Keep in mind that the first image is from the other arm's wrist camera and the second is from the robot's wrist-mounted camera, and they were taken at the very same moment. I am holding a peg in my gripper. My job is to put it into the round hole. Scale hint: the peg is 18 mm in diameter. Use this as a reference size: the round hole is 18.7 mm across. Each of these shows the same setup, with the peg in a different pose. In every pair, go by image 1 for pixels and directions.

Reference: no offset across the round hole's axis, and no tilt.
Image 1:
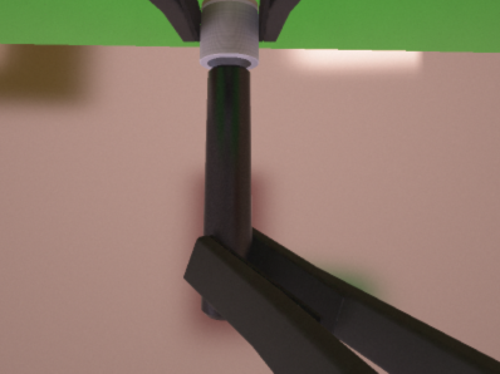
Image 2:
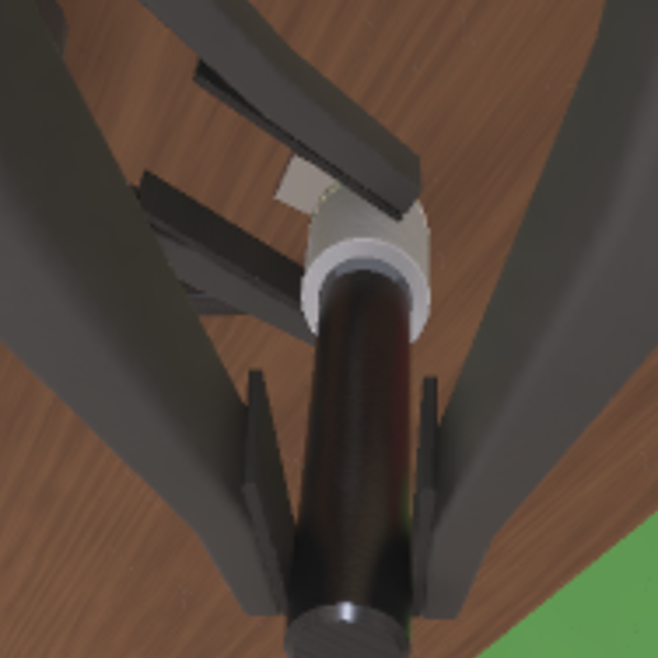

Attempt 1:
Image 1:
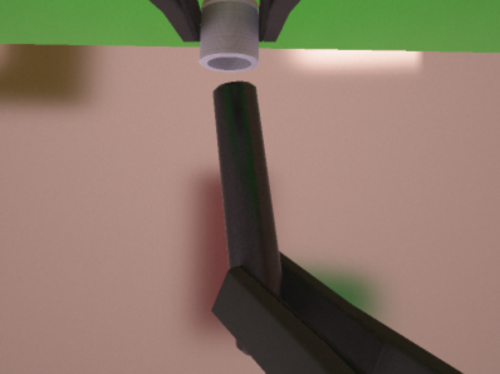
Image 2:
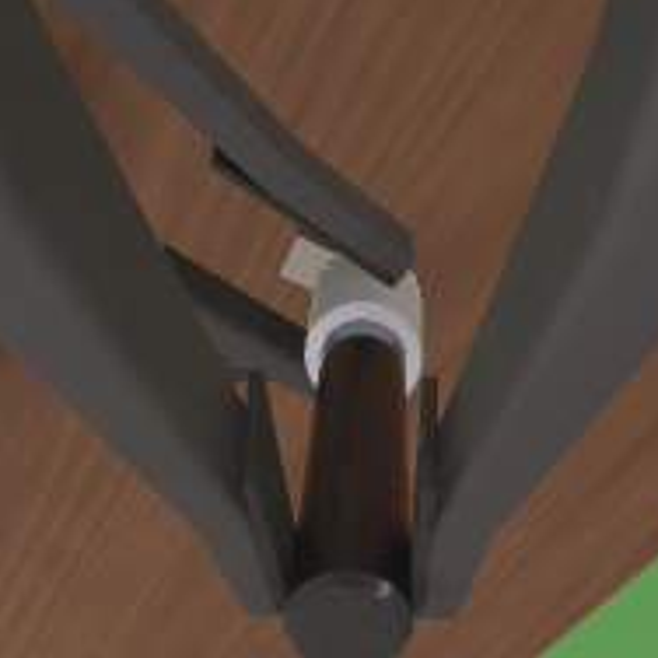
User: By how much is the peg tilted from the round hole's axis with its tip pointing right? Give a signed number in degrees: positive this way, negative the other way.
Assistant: -7
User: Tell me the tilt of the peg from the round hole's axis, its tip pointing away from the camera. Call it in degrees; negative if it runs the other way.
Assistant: 4
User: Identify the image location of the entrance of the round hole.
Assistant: (229, 63)
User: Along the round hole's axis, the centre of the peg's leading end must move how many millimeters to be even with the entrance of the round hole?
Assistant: 10.5 mm

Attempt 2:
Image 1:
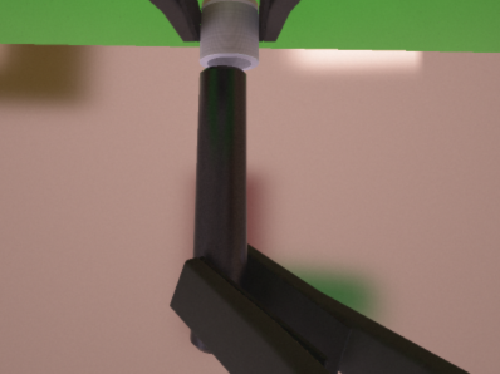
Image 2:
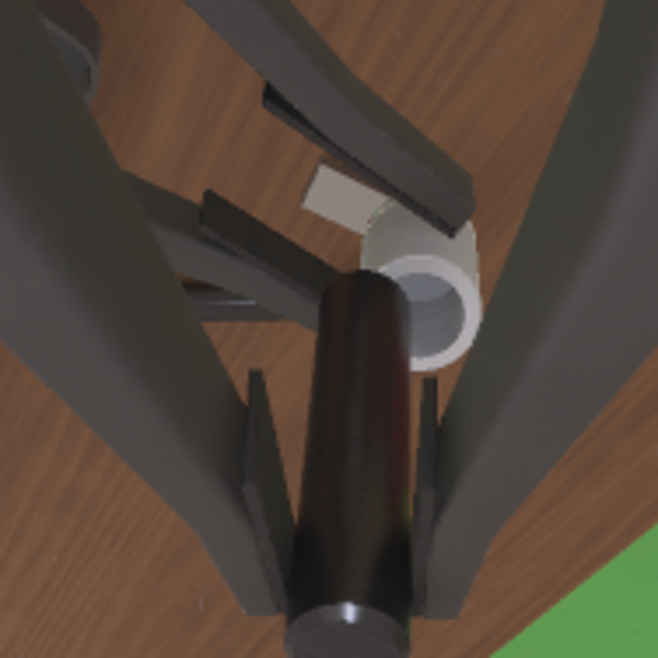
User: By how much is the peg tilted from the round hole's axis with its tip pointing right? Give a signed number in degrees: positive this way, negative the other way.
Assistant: 0
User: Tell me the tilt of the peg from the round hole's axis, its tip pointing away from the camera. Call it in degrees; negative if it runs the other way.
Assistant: 0
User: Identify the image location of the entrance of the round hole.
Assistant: (229, 63)
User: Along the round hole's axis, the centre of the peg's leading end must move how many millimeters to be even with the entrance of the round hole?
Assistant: 6.7 mm

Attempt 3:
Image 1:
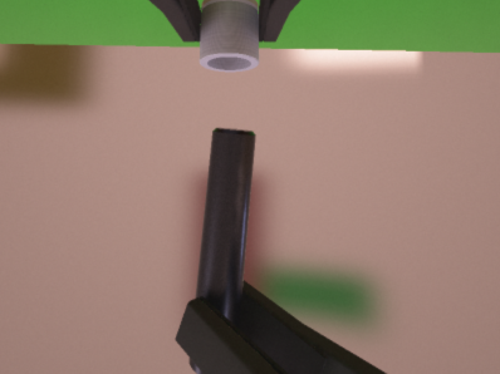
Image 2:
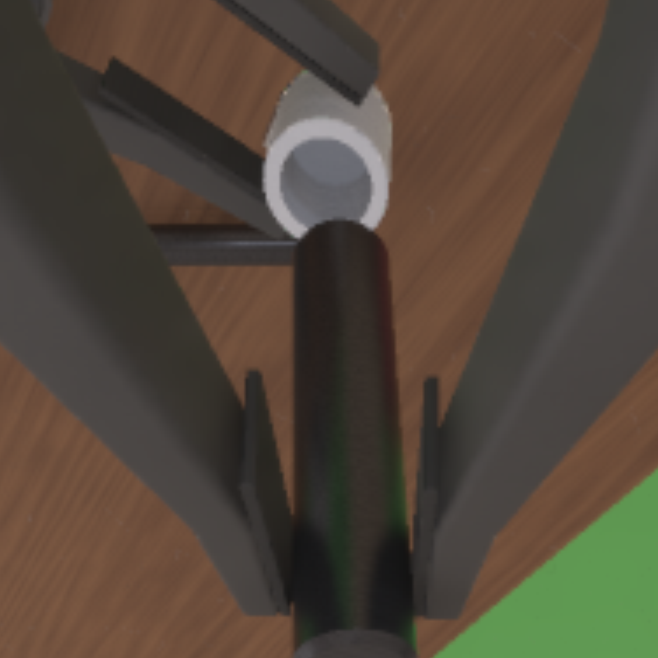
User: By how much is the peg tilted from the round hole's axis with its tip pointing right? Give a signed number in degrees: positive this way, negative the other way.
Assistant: 5
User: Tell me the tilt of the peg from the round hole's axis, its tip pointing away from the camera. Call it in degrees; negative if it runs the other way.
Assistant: -9
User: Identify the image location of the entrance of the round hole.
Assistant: (229, 63)
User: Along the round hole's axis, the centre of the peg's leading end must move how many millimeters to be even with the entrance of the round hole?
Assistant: 27.1 mm

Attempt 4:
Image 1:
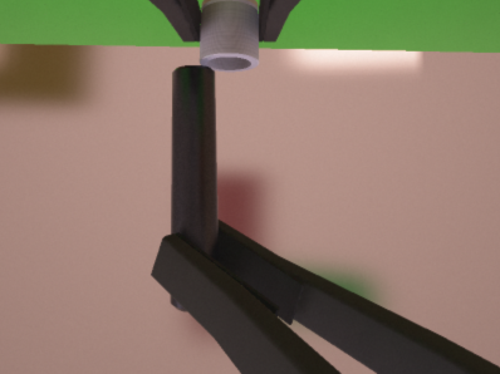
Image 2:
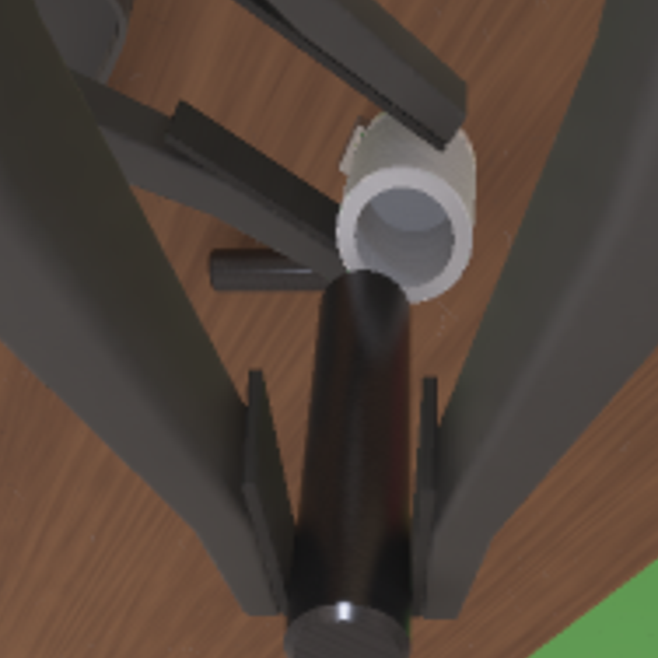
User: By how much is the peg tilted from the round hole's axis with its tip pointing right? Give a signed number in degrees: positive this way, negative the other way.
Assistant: -2
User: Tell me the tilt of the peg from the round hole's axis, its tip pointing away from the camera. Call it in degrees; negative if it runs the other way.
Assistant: -3
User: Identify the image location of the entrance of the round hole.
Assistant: (229, 63)
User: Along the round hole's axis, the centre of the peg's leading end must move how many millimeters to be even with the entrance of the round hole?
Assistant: 2.1 mm

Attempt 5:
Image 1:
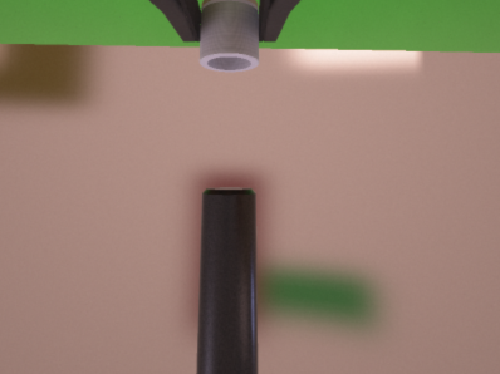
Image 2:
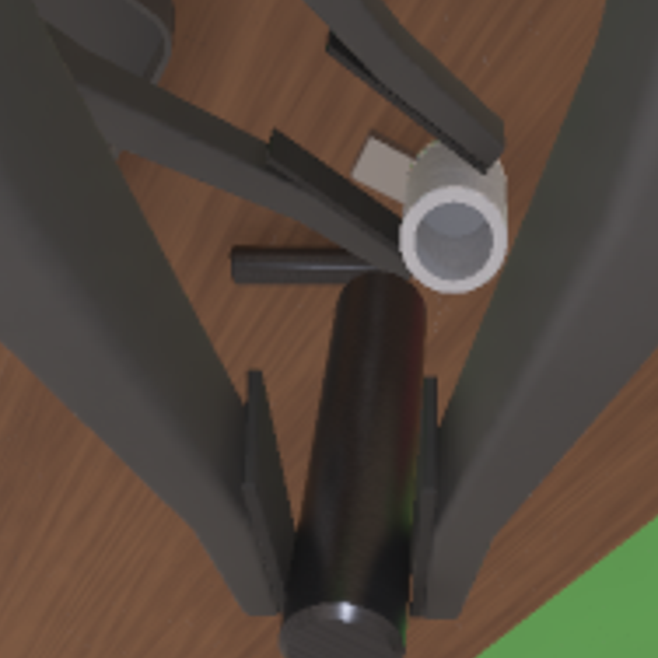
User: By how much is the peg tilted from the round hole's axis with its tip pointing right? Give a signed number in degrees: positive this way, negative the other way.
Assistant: 0
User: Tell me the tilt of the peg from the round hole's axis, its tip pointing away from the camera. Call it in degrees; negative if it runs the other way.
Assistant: 0
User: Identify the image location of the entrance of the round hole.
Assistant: (229, 63)
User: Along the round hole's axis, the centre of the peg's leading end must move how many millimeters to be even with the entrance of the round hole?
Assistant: 49.1 mm
